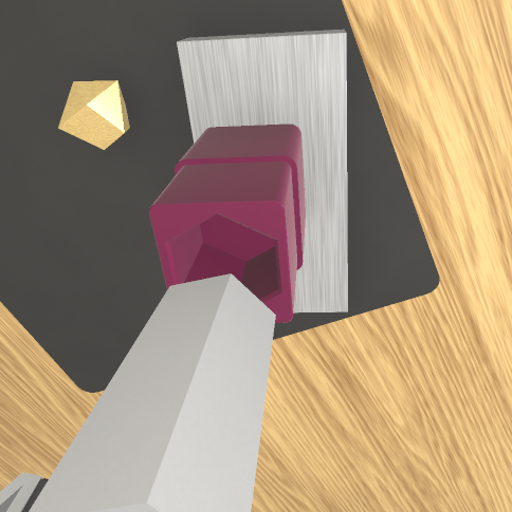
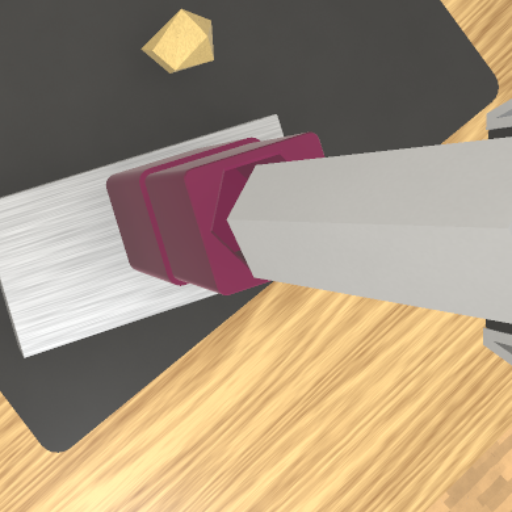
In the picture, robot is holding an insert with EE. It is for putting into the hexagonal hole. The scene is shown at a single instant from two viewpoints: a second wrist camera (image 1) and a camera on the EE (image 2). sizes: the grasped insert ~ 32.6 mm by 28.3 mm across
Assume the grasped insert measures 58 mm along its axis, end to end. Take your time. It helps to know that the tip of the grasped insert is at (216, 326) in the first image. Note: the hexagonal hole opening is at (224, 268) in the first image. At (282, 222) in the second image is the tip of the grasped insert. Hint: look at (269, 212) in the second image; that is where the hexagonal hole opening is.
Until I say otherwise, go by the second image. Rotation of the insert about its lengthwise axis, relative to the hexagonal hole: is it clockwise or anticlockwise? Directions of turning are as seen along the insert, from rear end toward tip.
Clockwise
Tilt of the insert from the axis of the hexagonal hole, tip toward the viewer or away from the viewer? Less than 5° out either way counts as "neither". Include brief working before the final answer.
Tip at (282, 222)
30 mm back along its center line: (399, 226)
If it were straight, that would be at (379, 228)
The difference has a component of 21.2 px away from the viewer
At about 4.74 px/mm, that's 21.2 / 4.74 = 4.5 mm
Its rear end leans asin(4.5 / 30) = 9° that way, so its tip points toward the viewer
Answer: Toward
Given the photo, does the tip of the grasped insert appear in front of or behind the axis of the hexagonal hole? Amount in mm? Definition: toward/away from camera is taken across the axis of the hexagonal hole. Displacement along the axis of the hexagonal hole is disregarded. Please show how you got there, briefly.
The second image: tip at (282, 222), hexagonal hole at (269, 212)
The first image: tip at (216, 326), hexagonal hole at (224, 268)
Let g be the gap along the axis, d the offset away from the second image's camera, and s the offset downward in the second image
s ≈ 2.4 mm
In the second image it looks 2.9 mm out along the axis: 0.54 g + 0.84 d - 0.01 s = 2.9
In the first image it looks 15.1 mm out along the axis: 0.61 g - 0.79 d - 0.05 s = 15.1
Solving: g = 16.1 mm, d = -6.9 mm
Answer: In front, 6.9 mm
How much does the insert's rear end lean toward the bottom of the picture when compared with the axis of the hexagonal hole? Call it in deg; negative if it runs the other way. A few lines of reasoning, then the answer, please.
Tip at (282, 222)
30 mm back along its center line: (399, 226)
If it were straight, that would be at (379, 228)
The difference has a component of 3.0 px toward the top of the picture
At about 5.04 px/mm, that's 3.0 / 5.04 = 0.6 mm
Its rear end leans asin(0.6 / 30) = 1° that way, so its tip points toward the bottom of the picture
Answer: -1
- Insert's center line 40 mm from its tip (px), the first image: (168, 463)
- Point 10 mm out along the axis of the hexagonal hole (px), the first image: (217, 289)
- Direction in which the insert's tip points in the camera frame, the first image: [0.02, -0.29, 0.96]
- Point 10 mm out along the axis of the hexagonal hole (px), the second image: (292, 213)
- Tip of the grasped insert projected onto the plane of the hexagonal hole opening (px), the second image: (246, 220)
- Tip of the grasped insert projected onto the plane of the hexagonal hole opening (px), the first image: (227, 288)
